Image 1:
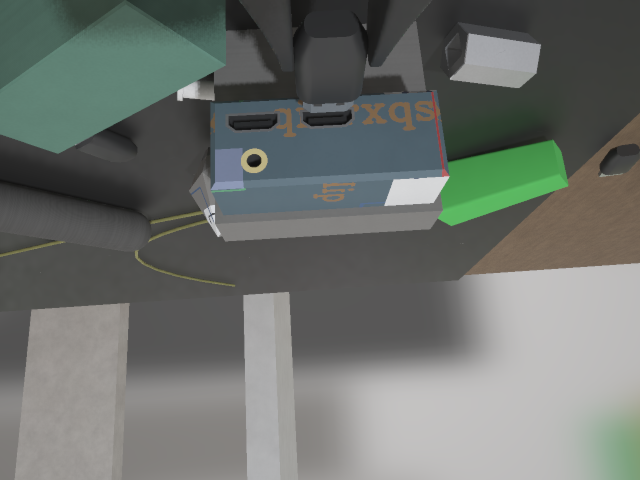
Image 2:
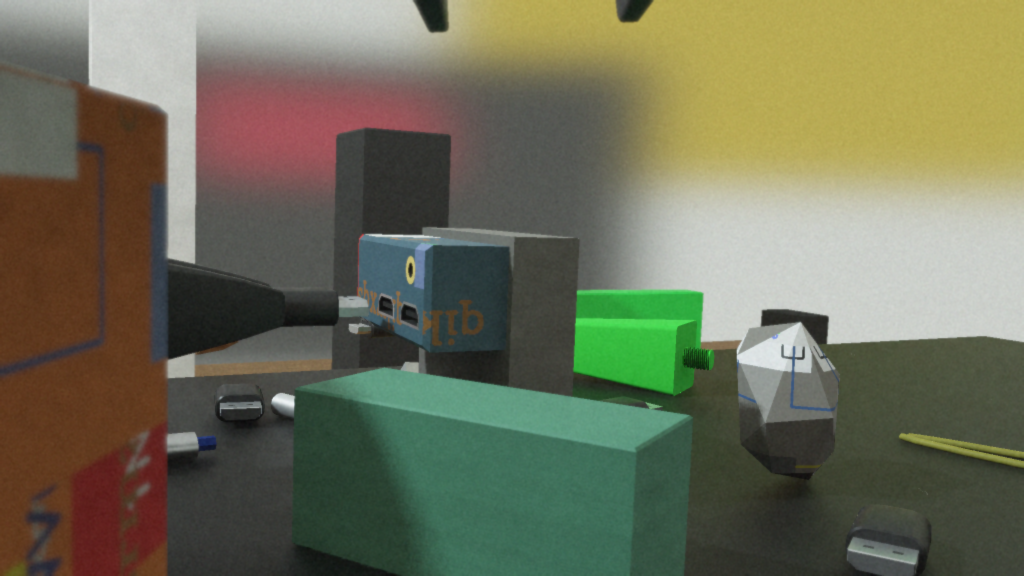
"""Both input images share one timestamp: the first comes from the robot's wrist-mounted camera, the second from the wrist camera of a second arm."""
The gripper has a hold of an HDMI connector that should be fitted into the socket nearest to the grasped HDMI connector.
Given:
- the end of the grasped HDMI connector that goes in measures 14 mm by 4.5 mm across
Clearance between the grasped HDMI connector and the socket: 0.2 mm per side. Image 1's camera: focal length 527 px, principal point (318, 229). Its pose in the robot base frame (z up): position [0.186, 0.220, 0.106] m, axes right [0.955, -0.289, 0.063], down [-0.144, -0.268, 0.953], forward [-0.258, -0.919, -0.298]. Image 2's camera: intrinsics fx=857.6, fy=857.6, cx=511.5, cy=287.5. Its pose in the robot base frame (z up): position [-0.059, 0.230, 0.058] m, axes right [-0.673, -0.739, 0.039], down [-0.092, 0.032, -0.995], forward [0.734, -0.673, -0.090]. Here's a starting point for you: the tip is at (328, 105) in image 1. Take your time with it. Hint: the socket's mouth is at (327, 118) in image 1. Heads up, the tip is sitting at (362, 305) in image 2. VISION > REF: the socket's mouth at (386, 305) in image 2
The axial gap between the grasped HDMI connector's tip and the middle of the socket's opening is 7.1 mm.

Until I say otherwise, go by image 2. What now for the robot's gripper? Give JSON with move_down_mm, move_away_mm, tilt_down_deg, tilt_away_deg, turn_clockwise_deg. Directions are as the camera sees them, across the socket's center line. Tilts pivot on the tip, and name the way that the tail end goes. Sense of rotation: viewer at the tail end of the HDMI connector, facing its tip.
{"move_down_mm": 0.0, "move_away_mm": 0.0, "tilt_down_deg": 0, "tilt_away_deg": 0, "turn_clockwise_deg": 0}
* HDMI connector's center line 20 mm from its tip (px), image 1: (329, 62)
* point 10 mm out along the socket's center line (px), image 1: (328, 99)
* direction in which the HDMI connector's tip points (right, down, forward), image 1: [0.00, 0.30, 0.95]
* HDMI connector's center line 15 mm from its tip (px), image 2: (311, 306)
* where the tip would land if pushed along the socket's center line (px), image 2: (386, 305)
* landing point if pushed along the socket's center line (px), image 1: (327, 118)
